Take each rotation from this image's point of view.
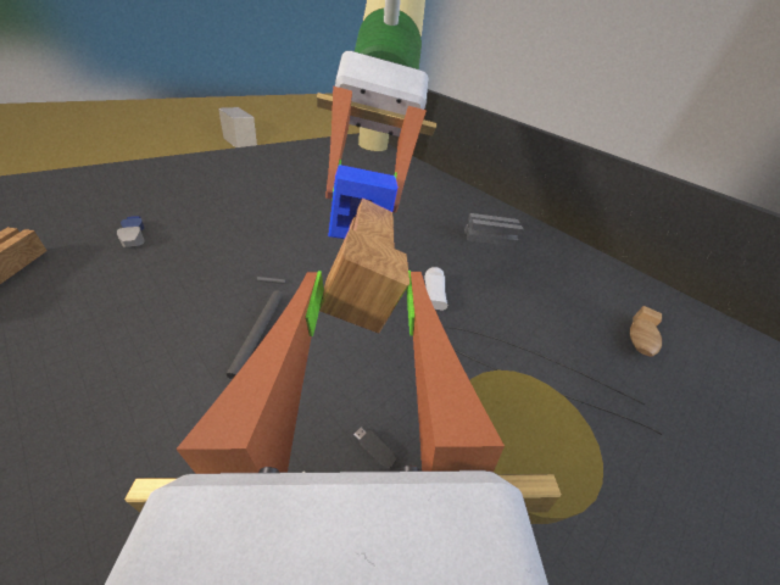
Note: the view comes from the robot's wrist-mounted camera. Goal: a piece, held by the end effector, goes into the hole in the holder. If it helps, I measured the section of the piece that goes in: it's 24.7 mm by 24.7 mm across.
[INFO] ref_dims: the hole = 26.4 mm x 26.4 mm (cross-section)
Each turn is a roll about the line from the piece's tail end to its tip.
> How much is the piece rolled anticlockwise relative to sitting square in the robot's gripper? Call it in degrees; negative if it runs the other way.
-26.5
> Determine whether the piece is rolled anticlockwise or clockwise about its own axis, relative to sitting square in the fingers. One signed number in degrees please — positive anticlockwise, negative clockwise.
-26.5
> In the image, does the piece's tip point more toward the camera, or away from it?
Away
